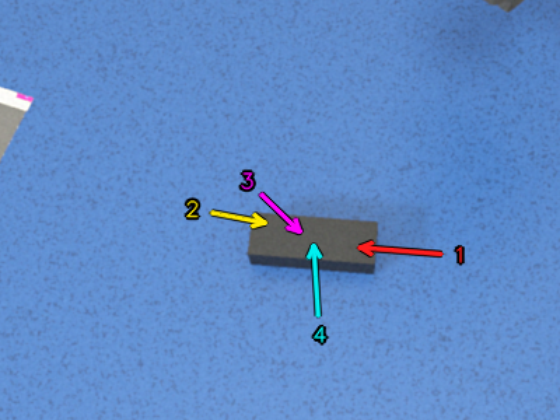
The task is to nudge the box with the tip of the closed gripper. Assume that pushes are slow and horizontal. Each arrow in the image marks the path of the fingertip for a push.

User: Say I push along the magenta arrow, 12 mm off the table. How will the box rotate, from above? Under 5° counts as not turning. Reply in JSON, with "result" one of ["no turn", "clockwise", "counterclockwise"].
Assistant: {"result": "counterclockwise"}
